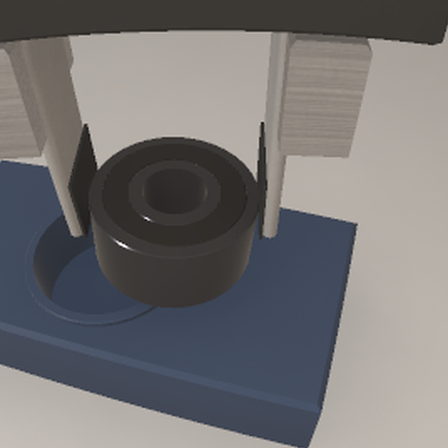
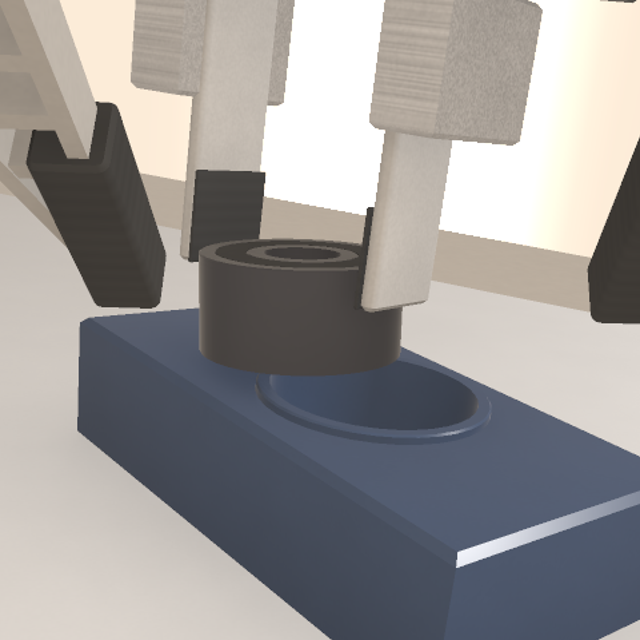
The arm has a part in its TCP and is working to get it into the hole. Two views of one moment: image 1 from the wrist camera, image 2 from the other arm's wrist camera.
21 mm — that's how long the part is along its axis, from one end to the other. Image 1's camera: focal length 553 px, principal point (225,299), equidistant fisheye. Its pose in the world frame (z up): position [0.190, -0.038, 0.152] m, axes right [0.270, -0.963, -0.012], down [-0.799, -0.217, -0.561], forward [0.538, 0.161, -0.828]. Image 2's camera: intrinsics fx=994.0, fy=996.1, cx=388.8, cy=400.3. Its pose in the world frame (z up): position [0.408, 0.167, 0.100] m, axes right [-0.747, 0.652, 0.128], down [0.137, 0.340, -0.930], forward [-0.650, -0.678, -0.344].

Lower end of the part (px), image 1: (173,243)
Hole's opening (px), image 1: (105,250)
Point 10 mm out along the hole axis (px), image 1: (98,227)
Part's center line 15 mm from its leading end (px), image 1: (174,206)
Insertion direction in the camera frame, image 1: [0.01, 0.56, 0.83]
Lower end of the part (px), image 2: (300,349)
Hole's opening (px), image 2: (374,388)
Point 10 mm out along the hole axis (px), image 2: (380,343)
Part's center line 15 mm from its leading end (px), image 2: (302,280)
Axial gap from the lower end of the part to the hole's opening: 3.0 mm
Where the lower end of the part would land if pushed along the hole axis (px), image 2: (299,362)
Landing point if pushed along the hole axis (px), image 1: (174,250)
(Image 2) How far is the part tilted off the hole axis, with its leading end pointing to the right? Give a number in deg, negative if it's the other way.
+5
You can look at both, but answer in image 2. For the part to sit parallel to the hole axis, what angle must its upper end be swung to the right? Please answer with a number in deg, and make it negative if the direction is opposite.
+5
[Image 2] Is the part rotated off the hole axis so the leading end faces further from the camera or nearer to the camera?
Nearer
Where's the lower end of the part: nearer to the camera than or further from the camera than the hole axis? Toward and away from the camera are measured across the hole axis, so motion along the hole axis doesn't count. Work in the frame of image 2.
Further
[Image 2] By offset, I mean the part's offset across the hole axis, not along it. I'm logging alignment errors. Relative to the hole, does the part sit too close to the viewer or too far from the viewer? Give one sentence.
It sits too far from the viewer.
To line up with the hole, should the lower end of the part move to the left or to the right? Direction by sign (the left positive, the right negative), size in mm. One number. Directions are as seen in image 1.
+19.3
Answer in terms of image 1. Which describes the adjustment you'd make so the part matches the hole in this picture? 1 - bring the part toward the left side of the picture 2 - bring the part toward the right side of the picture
1
